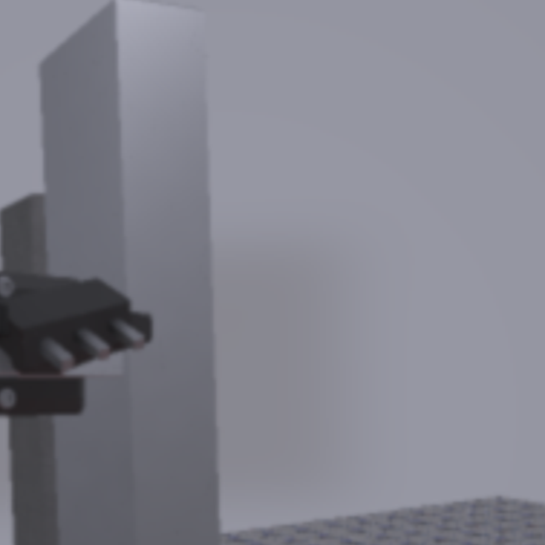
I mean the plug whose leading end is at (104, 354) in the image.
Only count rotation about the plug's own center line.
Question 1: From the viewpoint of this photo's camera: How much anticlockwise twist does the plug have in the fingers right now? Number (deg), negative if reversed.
16.9
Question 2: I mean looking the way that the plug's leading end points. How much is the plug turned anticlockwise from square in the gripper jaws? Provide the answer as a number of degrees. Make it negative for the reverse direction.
-16.9
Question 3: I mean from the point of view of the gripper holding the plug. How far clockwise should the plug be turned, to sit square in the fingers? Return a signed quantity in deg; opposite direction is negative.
-16.9
